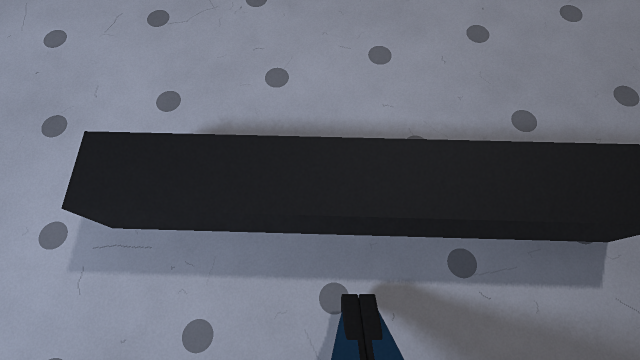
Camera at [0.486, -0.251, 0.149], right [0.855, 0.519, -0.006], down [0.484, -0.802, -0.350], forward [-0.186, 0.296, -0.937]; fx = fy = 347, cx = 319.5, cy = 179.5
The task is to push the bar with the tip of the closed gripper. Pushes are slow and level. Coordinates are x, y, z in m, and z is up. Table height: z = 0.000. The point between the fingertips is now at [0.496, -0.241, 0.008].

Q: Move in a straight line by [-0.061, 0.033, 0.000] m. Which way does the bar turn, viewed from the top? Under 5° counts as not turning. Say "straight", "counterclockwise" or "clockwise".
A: clockwise

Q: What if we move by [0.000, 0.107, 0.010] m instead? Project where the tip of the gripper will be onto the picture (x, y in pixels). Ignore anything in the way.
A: [476, 84]
